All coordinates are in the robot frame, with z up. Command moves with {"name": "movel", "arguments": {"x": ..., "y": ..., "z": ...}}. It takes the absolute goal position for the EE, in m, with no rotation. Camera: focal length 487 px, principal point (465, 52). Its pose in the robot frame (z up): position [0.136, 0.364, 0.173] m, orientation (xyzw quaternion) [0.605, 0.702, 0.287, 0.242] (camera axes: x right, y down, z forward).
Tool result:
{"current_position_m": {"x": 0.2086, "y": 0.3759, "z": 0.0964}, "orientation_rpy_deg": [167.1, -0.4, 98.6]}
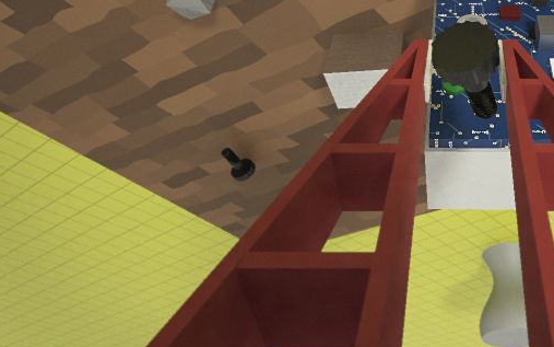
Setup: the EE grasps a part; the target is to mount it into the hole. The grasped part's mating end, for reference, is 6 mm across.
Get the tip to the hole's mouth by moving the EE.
{"name": "movel", "arguments": {"x": 0.2167, "y": 0.3746, "z": 0.0560}}
